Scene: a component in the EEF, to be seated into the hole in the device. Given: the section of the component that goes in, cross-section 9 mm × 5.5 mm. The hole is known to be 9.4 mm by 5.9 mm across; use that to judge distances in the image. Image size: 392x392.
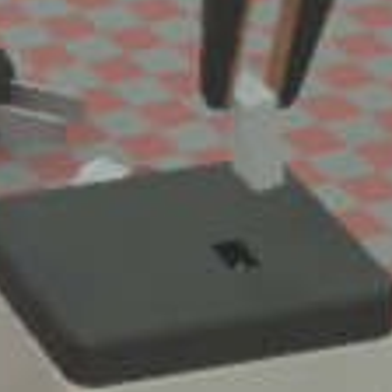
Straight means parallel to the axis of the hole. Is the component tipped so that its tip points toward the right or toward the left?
Its tip points toward the right.
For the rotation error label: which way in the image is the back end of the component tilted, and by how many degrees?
Left, 10°
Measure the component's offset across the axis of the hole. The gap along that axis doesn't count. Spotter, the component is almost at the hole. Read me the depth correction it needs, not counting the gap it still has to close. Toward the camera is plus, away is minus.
+4 mm
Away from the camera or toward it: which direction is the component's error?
Away from the camera.
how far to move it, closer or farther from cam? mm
closer, 4 mm
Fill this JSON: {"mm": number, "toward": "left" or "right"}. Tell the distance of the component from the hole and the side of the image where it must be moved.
{"mm": 3, "toward": "left"}
